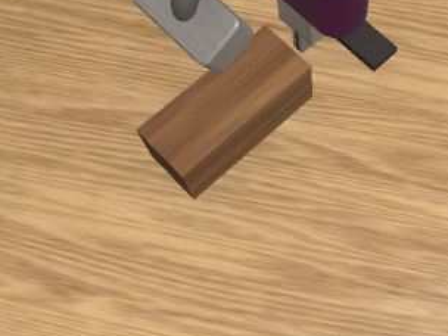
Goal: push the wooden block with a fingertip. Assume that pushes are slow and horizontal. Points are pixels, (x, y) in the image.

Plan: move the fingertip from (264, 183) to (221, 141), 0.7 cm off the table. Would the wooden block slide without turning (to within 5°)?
No.
